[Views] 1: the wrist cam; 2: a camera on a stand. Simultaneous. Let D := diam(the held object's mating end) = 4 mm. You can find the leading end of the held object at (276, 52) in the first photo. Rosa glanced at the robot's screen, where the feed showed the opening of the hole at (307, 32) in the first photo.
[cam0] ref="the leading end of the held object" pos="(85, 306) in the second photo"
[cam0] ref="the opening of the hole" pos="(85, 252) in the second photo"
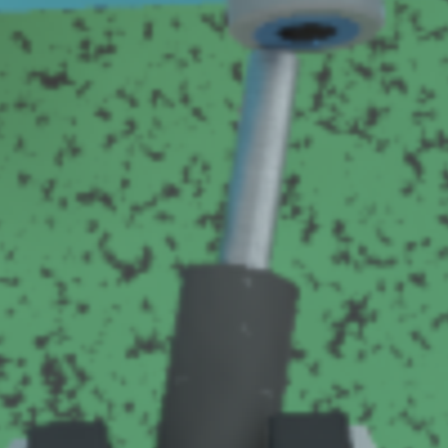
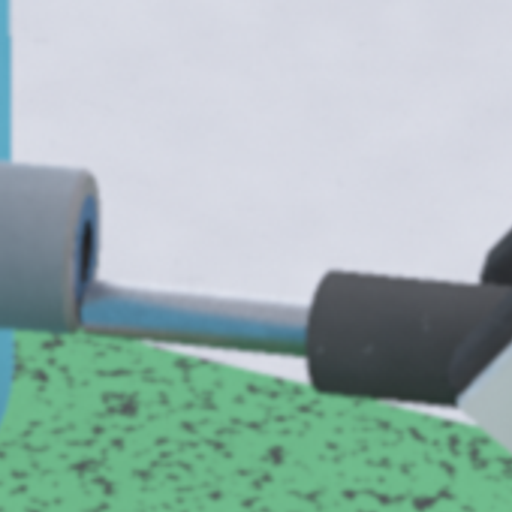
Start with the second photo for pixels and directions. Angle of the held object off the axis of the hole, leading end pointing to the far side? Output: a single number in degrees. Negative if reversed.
12

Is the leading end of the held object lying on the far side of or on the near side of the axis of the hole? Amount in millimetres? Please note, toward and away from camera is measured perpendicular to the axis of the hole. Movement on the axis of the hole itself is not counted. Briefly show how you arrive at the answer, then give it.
The second photo: leading end at (85, 306), hole at (85, 252)
The first photo: leading end at (276, 52), hole at (307, 32)
Let g be the gap along the axis, d the offset away from the second photo's camera, and s the offset downward in the second photo
s ≈ 3.8 mm
In the second photo it looks 0.3 mm out along the axis: 0.98 g + 0.19 d = 0.3
In the first photo it looks -2.4 mm across the axis (right is positive): 0.89 d - 0.46 s = -2.4
Solving: g = 0.4 mm, d = -0.7 mm
Final answer: Near side, 0.7 mm
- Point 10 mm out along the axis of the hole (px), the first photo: (315, 162)
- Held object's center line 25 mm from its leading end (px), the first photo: (226, 376)
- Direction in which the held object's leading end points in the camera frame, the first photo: [0.16, -0.88, 0.44]
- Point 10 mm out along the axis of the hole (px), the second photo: (226, 263)
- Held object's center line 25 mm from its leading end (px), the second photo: (423, 341)
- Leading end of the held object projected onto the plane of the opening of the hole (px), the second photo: (79, 306)
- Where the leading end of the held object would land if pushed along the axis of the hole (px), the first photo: (275, 46)
